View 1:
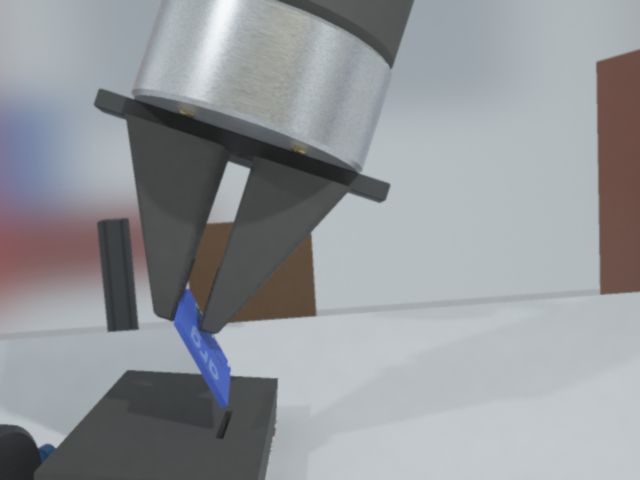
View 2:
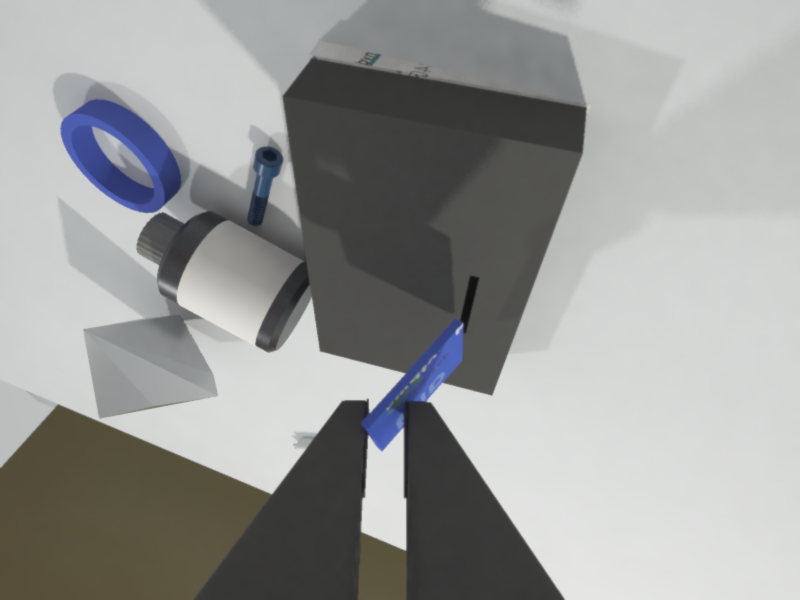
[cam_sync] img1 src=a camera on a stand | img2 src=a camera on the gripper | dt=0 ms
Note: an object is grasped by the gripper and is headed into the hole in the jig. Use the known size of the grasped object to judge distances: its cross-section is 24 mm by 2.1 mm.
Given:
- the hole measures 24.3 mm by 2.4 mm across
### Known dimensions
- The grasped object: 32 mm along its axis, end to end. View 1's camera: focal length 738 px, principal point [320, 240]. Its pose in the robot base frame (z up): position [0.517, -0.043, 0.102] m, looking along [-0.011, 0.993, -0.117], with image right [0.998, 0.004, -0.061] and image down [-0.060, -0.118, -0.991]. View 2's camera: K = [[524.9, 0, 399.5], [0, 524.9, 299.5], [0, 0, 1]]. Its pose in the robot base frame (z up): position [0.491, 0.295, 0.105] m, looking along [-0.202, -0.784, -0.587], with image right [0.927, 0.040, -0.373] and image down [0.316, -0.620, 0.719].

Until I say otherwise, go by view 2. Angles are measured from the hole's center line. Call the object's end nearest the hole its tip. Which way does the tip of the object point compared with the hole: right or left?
Right
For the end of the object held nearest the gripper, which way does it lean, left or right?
left
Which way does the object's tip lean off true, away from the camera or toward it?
Toward
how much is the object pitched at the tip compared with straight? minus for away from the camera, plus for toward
+15°
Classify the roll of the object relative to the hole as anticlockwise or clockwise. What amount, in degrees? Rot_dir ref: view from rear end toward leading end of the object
2° anticlockwise
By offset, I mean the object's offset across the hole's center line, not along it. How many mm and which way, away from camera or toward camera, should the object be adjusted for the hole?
1.2 mm away from the camera.
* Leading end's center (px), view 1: [226, 386]
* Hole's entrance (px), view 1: [224, 424]
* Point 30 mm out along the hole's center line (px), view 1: [228, 333]
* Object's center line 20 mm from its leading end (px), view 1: [198, 336]
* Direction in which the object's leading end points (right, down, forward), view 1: [0.40, 0.85, 0.34]
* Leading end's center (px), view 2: [459, 340]
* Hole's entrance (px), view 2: [467, 306]
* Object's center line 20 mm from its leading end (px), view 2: [406, 400]
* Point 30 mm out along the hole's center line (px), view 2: [443, 405]
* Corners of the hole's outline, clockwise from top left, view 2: [469, 275], [479, 277], [465, 333], [457, 331]
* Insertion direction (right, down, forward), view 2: [0.26, -0.75, 0.61]
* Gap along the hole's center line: 0.0120 m
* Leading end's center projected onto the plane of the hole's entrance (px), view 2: [468, 303]
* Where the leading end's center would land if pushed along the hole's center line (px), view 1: [225, 422]
